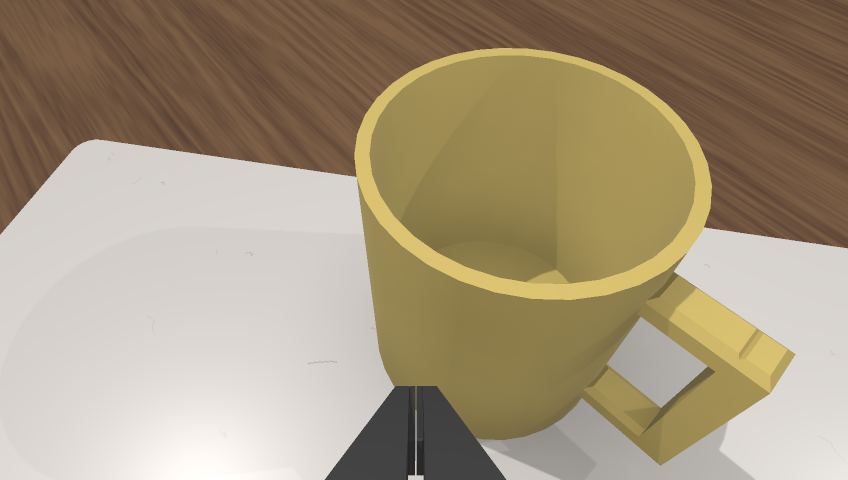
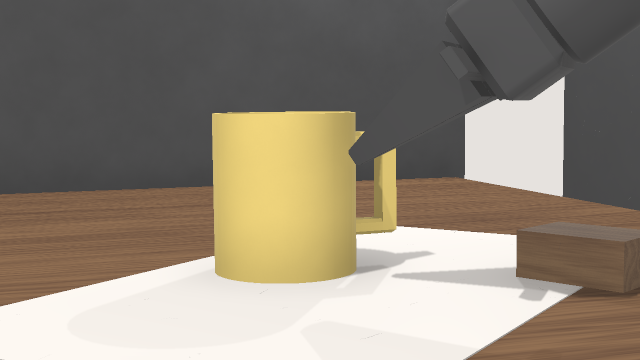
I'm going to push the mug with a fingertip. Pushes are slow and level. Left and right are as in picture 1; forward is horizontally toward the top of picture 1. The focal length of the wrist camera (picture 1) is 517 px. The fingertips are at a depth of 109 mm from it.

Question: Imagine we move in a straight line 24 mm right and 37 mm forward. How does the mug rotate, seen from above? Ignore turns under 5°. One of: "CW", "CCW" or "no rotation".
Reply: no rotation

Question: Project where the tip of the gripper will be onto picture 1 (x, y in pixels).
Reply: (510, 259)
